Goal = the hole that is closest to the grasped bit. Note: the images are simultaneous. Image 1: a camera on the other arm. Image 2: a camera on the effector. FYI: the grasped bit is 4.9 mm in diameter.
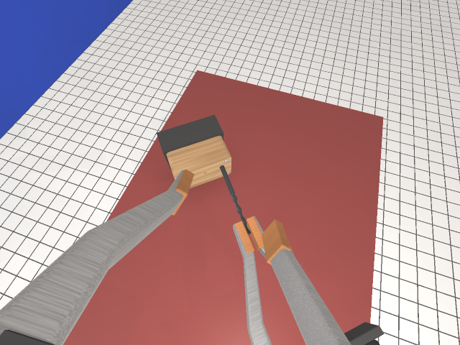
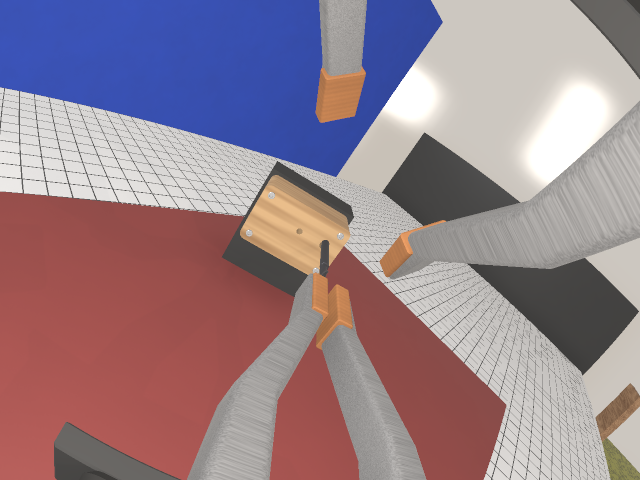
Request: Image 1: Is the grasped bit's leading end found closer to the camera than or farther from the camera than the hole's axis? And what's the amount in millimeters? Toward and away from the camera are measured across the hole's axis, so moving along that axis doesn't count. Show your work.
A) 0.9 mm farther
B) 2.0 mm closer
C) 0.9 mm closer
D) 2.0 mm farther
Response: Image 1: leading end at (221, 166), hole at (221, 167)
Image 2: leading end at (325, 243), hole at (323, 245)
Let g be the gap along the axis, d the offset away from image 1's camera, and s the offset to the right in image 1
s ≈ 0.2 mm
In image 1 it looks -0.7 mm out along the axis: 0.89 g + 0.45 d = -0.7
In image 2 it looks -1.5 mm out along the axis: 0.41 g + 0.83 d + 0.37 s = -1.5
Solving: g = 0.2 mm, d = -2.0 mm
=> B
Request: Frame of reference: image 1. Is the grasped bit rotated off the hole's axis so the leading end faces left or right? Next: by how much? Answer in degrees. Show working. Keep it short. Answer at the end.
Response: Leading end at (221, 166)
50 mm back along its center line: (239, 210)
If it were straight, that would be at (240, 209)
The difference has a component of 1.9 px left
At about 1.05 px/mm, that's 1.9 / 1.05 = 1.8 mm
Its rear end leans asin(1.8 / 50) = 2° that way, so its leading end points right
=> 2 degrees right
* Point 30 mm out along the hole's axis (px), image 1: (232, 191)
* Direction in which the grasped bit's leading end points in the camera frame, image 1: [-0.35, -0.84, 0.42]
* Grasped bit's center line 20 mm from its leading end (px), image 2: (324, 256)
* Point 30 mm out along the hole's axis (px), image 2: (324, 267)
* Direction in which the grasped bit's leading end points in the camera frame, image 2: [0.03, -0.38, 0.92]
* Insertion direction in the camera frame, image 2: [-0.01, -0.40, 0.92]
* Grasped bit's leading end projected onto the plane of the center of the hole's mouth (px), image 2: (325, 242)
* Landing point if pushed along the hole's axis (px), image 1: (221, 166)
